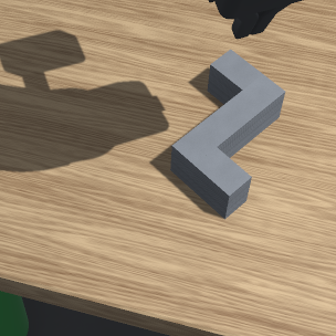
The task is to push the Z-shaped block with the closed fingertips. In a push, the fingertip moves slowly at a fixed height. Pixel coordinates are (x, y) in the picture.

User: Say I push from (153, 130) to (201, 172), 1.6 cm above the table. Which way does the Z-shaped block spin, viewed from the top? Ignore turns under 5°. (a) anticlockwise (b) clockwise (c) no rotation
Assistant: a
